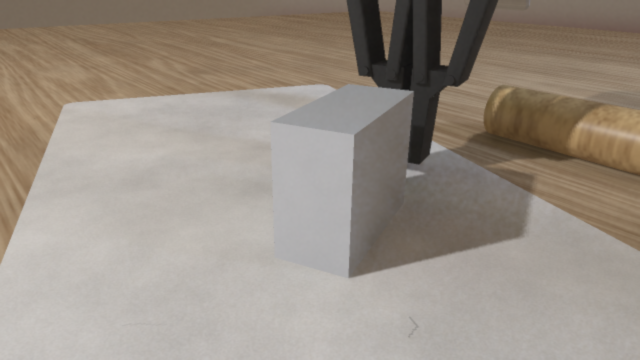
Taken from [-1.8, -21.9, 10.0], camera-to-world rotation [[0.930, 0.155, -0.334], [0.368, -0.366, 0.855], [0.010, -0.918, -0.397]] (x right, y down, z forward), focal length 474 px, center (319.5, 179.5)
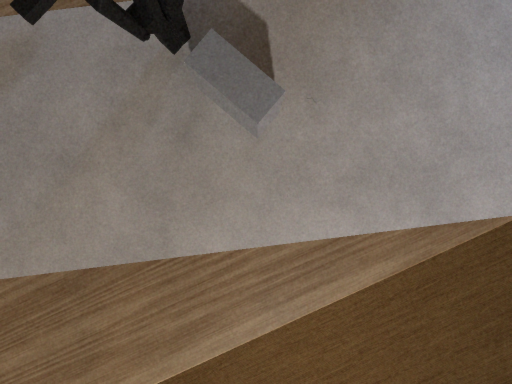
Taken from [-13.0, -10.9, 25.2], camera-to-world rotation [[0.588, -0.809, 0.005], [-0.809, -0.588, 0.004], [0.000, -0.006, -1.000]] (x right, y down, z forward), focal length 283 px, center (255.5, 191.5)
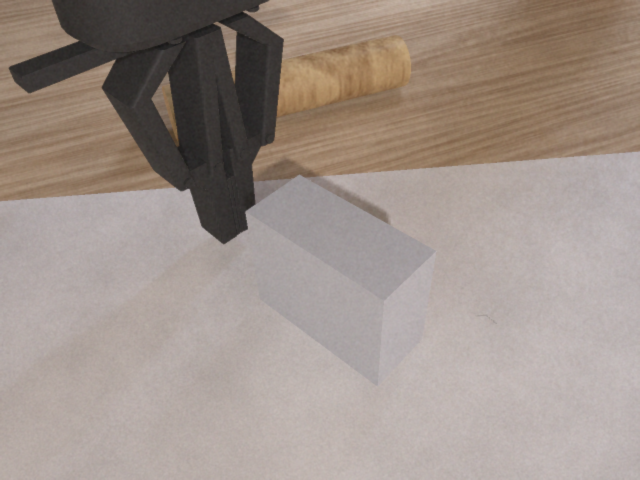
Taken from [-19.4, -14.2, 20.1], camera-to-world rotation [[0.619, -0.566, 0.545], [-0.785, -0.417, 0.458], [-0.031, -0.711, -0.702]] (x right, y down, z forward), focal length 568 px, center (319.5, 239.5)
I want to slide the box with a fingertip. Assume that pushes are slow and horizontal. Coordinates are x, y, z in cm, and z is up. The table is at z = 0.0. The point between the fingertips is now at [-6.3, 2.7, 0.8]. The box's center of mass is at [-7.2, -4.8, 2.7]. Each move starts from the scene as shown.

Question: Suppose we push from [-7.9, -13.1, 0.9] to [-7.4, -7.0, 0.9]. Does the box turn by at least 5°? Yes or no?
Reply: No

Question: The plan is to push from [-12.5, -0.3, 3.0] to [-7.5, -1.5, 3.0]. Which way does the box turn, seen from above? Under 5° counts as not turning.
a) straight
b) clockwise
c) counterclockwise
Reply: b

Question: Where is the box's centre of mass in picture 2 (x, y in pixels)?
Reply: [237, 90]
